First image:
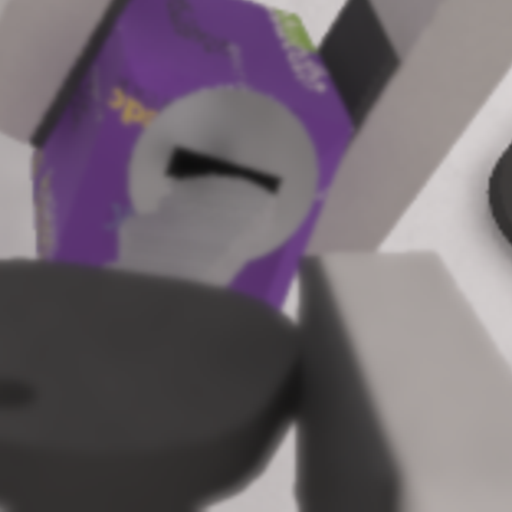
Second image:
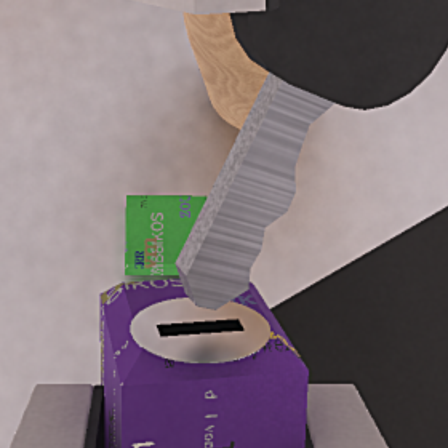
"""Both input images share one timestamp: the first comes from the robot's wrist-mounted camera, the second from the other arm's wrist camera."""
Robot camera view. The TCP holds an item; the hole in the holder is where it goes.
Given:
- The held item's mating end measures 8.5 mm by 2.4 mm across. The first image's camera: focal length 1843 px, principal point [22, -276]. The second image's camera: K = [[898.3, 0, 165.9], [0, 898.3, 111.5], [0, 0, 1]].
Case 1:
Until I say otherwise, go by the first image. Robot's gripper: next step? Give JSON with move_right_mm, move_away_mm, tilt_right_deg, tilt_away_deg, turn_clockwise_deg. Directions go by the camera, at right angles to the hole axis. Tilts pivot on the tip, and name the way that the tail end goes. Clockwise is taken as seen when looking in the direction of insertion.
{"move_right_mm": 0.0, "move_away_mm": 0.0, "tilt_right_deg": 19, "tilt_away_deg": 16, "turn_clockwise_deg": 19}

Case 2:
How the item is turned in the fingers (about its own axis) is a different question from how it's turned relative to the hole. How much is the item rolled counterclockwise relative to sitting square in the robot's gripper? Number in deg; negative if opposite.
-2

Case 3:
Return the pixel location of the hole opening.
[223, 176]

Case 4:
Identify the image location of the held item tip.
[228, 193]

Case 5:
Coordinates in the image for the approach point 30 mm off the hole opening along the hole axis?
[288, 392]

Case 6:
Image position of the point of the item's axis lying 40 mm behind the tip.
[36, 388]

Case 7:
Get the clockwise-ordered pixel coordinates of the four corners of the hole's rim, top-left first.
[175, 144], [283, 177], [271, 208], [163, 175]

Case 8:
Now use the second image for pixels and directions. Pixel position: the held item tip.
[200, 301]

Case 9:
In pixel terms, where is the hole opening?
[200, 328]

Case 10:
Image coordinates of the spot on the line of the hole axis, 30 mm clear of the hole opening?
[205, 40]

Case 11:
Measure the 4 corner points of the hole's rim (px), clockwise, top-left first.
[156, 325], [238, 319], [245, 331], [160, 337]

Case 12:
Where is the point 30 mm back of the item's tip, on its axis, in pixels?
[332, 37]

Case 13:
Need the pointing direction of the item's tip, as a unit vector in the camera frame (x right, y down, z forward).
[-0.42, 0.89, 0.16]

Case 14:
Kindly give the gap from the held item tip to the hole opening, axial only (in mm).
2.9 mm

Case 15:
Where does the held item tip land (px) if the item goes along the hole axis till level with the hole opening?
[200, 327]

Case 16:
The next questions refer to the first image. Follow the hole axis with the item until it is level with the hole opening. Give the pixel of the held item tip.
[223, 176]

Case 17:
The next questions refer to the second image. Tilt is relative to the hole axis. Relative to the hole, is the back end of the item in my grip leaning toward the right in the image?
Yes

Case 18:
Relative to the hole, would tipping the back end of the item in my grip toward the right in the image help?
No
